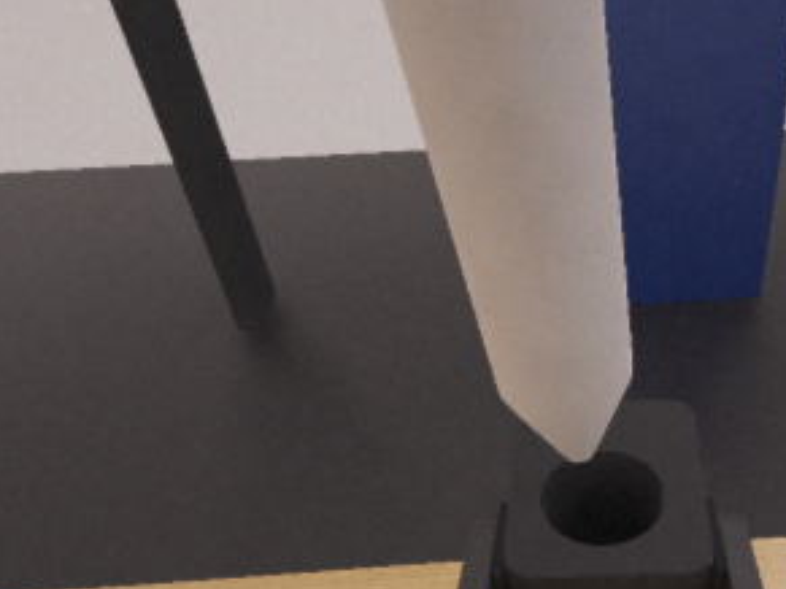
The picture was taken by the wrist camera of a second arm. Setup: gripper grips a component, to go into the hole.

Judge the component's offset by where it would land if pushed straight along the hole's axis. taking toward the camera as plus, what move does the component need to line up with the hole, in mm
+2 mm
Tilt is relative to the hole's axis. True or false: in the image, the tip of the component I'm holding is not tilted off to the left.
True
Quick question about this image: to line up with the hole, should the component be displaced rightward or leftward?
It should be displaced rightward.
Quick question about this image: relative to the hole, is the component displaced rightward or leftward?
It's displaced leftward.
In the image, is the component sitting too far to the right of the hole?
No
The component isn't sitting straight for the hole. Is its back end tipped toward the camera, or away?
Toward
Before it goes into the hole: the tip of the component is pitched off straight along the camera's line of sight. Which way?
Away from the lens
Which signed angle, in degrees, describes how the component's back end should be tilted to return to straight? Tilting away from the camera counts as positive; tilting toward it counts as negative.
+4°
